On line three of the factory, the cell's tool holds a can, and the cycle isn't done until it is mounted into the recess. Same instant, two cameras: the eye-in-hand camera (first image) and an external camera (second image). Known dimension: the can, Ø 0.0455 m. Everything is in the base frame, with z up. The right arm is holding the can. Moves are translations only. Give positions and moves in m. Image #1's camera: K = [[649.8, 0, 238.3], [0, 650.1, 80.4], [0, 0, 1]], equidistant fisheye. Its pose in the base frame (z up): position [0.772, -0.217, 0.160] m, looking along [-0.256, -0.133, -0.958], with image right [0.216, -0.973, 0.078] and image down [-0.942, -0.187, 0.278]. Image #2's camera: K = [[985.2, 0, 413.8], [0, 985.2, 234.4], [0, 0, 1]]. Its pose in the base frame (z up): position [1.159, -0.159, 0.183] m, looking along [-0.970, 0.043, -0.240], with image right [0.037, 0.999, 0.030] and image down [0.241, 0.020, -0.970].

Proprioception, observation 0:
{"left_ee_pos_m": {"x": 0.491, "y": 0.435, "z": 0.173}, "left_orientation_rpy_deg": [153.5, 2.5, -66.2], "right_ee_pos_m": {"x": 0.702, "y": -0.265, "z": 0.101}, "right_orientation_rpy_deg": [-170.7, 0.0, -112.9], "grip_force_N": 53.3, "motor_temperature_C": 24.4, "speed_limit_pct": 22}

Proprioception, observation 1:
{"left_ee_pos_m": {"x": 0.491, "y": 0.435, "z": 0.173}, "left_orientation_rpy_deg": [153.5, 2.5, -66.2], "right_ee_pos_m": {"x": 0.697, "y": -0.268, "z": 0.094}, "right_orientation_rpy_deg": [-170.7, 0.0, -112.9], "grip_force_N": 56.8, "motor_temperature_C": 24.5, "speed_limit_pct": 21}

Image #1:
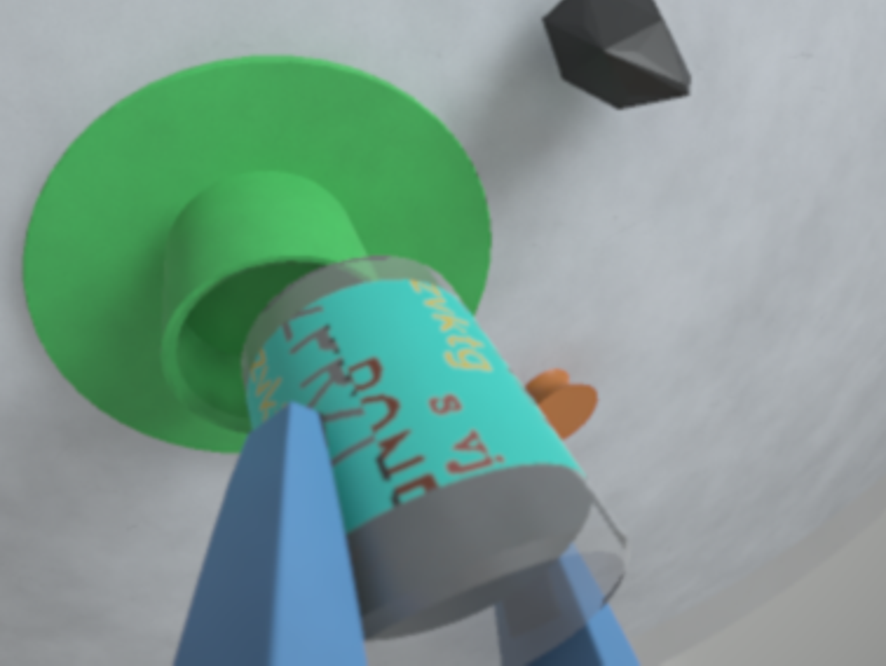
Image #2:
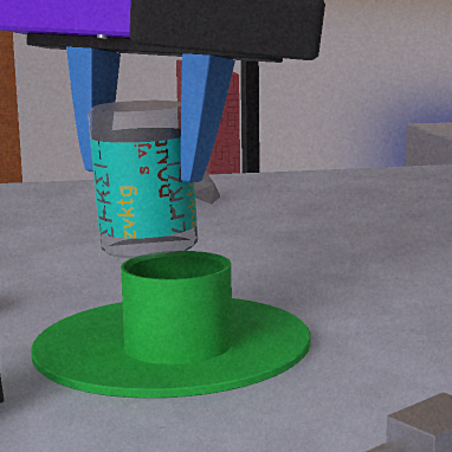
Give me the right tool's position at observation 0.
{"x": 0.702, "y": -0.265, "z": 0.101}
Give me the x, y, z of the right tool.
{"x": 0.697, "y": -0.268, "z": 0.094}
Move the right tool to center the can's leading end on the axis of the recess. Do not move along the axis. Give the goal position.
{"x": 0.683, "y": -0.258, "z": 0.094}
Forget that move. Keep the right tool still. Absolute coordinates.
{"x": 0.697, "y": -0.268, "z": 0.094}
